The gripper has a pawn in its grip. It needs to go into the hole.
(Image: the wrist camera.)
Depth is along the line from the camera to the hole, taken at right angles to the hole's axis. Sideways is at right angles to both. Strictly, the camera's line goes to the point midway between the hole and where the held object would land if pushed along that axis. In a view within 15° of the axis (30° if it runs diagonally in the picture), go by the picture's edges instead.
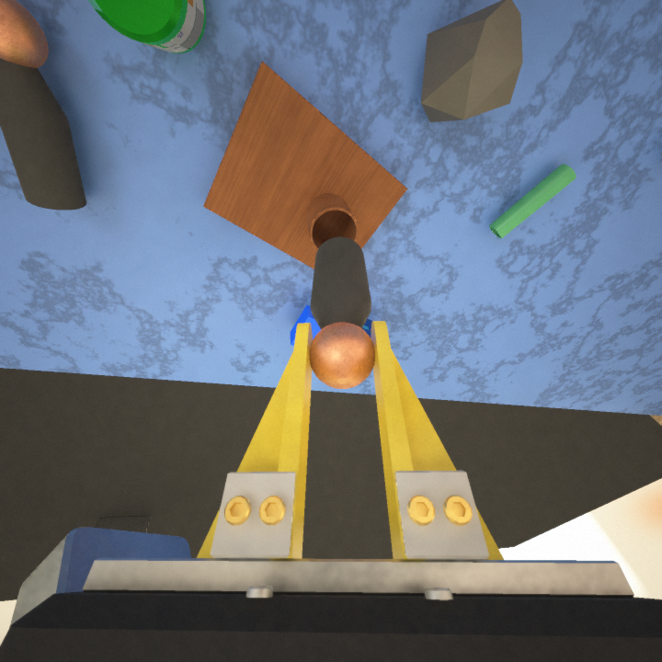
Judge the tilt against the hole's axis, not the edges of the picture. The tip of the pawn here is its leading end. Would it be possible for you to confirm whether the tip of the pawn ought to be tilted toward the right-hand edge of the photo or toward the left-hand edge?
It ought to be tilted toward the left-hand edge.
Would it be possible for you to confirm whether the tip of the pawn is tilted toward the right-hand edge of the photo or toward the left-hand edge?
It is tilted toward the right-hand edge.
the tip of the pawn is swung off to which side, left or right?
right
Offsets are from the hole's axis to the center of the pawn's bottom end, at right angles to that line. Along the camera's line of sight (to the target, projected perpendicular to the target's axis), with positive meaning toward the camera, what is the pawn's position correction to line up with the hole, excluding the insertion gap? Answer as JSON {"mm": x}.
{"mm": 3.4}
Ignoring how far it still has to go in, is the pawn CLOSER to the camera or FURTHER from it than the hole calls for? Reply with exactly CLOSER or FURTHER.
FURTHER
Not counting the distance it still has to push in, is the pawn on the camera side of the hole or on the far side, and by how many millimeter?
On the far side, 3.4 mm.
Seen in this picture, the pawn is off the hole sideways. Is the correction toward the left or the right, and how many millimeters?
Toward the right, 2.4 mm
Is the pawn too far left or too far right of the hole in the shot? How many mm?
Left, 2.4 mm
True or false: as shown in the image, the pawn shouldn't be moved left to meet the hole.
True
